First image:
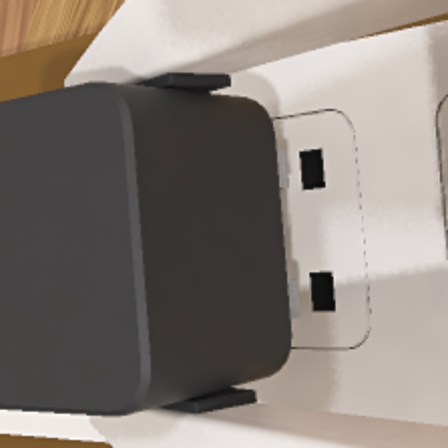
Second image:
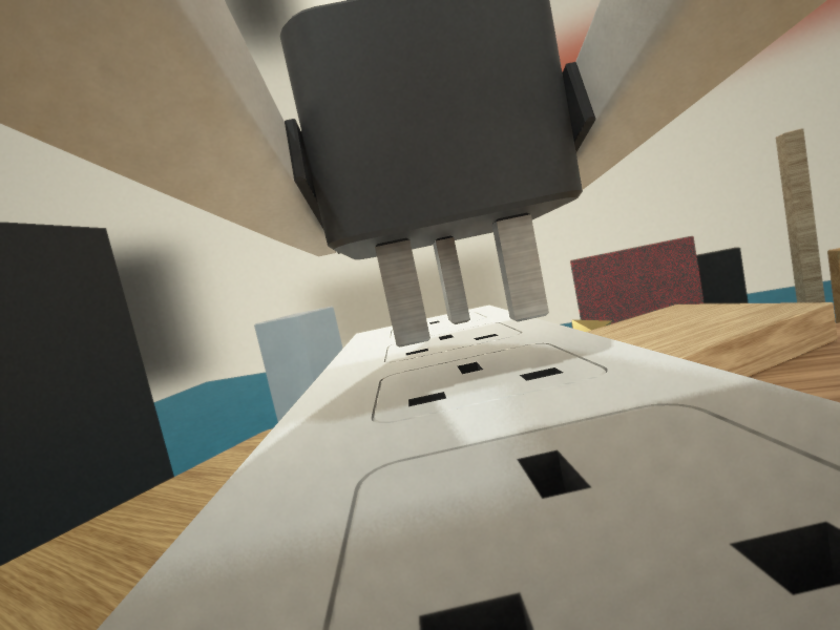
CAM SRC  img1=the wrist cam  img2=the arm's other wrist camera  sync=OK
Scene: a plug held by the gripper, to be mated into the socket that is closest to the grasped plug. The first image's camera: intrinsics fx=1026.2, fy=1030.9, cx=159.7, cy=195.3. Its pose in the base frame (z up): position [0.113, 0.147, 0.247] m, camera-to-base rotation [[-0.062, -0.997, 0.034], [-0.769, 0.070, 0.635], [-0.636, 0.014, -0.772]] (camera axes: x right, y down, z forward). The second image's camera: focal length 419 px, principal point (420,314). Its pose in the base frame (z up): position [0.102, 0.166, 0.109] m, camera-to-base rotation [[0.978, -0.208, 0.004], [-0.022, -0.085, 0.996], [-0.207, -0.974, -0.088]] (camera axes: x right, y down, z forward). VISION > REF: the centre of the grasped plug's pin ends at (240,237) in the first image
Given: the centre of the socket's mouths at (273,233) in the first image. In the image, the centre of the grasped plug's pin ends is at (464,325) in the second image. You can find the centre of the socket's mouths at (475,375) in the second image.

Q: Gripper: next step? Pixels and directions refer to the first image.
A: It's lined up and straight, so slide it straight in.
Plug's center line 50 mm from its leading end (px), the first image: (34,253)
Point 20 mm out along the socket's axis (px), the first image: (208,238)
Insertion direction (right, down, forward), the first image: [0.64, -0.01, 0.77]
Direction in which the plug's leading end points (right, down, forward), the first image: [0.64, -0.01, 0.77]
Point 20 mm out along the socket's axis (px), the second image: (456,281)
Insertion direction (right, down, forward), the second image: [0.21, 0.97, 0.09]
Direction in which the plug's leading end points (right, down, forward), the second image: [0.21, 0.97, 0.09]
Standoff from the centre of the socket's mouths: 10.8 mm
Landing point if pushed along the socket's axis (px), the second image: (474,375)
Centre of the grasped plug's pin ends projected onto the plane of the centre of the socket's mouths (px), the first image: (273,235)
